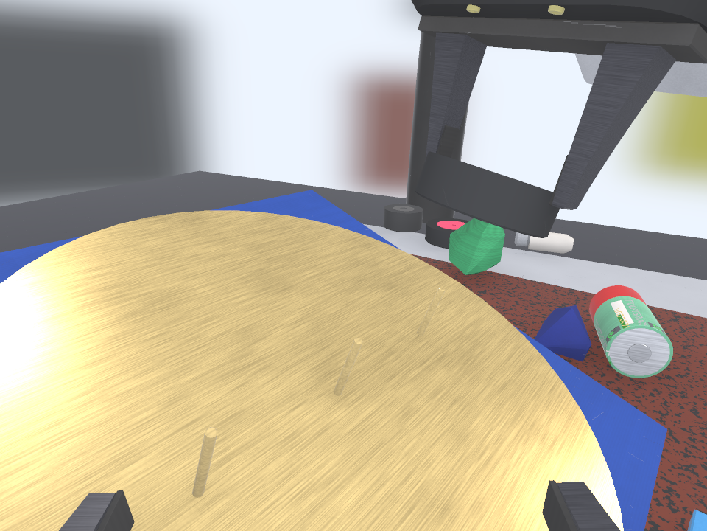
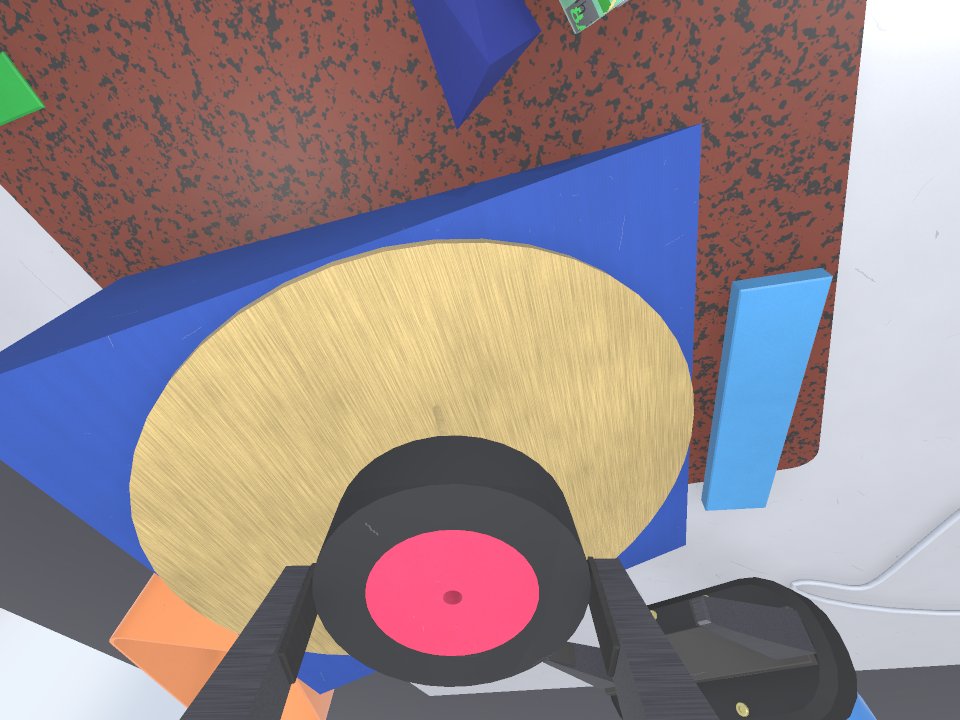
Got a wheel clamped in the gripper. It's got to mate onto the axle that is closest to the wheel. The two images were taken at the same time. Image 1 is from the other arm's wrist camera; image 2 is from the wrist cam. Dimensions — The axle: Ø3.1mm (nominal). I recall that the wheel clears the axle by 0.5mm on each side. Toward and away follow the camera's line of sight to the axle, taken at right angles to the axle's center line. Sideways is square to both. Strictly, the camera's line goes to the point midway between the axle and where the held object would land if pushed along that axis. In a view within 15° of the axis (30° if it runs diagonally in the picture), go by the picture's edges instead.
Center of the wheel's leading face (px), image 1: [478, 213]
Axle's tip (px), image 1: [442, 288]
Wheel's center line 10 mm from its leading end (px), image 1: [487, 191]
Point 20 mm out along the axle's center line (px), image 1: [460, 251]
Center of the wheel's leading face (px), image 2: [454, 534]
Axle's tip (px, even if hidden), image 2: [450, 459]
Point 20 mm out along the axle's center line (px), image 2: [464, 507]
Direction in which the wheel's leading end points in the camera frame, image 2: [-0.02, -0.37, 0.93]
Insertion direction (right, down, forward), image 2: [-0.24, -0.52, 0.82]
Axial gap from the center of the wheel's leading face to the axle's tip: 34.2 mm
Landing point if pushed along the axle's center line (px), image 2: [431, 441]
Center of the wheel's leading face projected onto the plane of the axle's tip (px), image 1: [447, 278]

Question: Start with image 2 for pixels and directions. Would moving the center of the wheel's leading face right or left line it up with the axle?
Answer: Right

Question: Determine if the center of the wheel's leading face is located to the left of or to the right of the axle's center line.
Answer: Left

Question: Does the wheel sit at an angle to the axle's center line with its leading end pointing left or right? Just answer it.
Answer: Right

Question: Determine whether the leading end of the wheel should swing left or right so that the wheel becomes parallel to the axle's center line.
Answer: Left

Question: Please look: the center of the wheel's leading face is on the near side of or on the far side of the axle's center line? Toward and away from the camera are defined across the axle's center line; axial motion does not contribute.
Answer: Near side

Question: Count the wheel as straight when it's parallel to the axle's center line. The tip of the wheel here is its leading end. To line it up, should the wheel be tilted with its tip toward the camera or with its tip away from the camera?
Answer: Tilt it 12° with its tip toward the camera.

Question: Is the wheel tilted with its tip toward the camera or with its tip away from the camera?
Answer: It's tilted 12° with its tip away from the camera.

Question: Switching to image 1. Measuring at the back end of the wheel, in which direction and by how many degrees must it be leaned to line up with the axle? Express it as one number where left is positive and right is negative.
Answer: -5°

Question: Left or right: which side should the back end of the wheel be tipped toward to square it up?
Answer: Right
